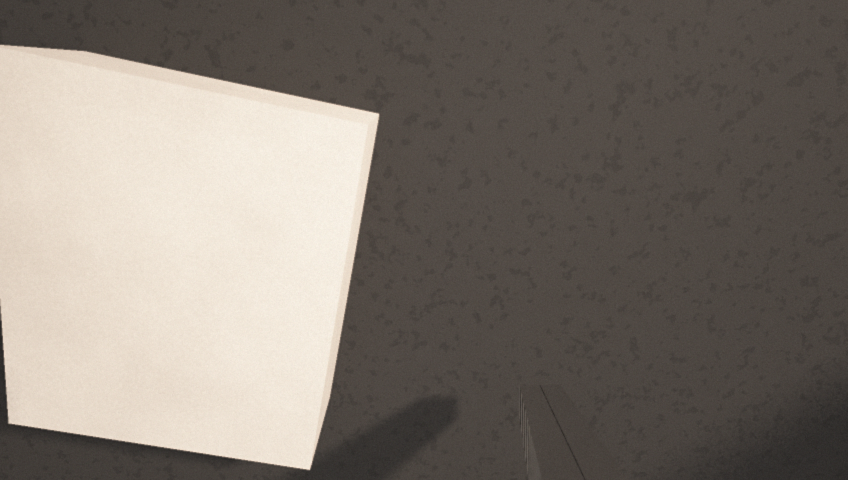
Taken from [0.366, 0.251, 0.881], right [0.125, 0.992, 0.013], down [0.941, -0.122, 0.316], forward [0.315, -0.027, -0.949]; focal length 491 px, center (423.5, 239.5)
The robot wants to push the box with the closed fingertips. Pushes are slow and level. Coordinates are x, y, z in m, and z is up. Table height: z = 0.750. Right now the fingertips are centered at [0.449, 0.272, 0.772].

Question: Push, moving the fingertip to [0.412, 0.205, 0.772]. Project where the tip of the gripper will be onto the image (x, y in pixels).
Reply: [252, 301]

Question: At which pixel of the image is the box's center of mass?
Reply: [199, 264]

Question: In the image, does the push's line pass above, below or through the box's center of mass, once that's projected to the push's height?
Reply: Through it

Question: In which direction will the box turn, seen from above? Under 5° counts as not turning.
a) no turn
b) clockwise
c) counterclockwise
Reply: a
